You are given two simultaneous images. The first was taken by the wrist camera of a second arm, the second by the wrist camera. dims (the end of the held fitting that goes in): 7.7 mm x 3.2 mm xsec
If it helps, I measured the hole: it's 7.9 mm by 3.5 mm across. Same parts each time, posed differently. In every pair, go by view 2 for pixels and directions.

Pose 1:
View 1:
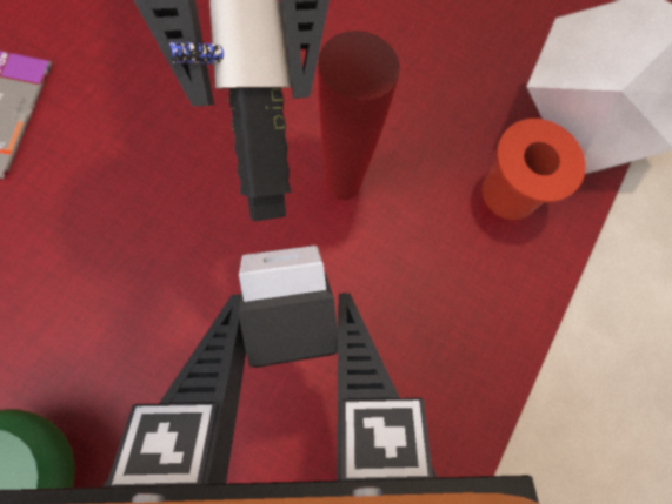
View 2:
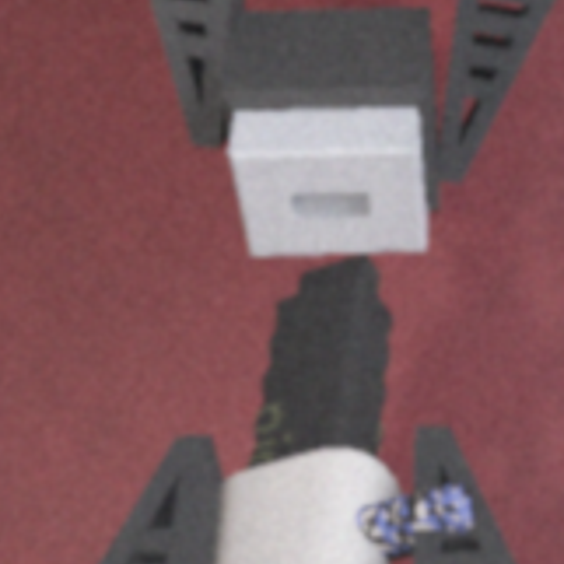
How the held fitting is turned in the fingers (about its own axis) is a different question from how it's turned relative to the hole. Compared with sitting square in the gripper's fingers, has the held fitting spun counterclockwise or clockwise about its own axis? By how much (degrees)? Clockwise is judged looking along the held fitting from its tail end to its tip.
23° counterclockwise
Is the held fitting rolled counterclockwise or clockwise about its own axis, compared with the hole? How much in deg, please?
23° counterclockwise
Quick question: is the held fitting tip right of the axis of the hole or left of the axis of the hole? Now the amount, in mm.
1.3 mm right
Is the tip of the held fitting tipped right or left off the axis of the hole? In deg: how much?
3° right
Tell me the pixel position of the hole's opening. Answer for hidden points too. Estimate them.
[331, 205]

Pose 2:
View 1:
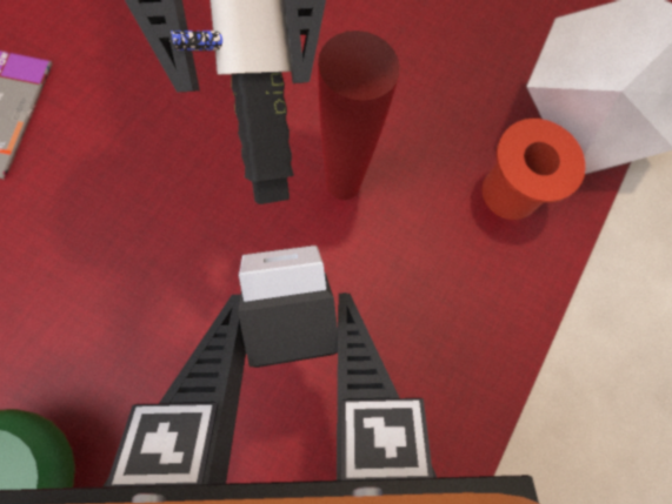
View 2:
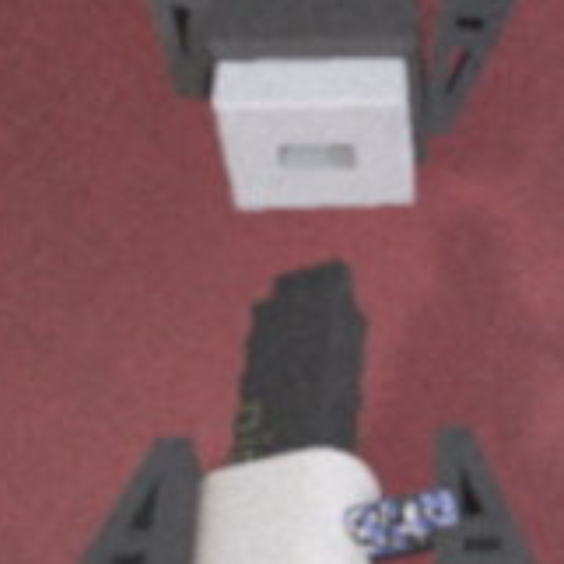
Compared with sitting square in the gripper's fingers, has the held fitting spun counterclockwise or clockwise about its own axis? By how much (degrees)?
18° counterclockwise
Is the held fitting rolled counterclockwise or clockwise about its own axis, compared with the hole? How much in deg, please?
18° counterclockwise
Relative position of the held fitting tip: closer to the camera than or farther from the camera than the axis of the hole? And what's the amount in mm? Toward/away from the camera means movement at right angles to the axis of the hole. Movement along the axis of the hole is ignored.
4.0 mm farther
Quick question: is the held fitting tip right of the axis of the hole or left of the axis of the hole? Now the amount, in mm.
0.6 mm right
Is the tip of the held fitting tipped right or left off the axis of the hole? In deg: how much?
2° right
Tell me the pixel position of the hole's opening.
[316, 157]
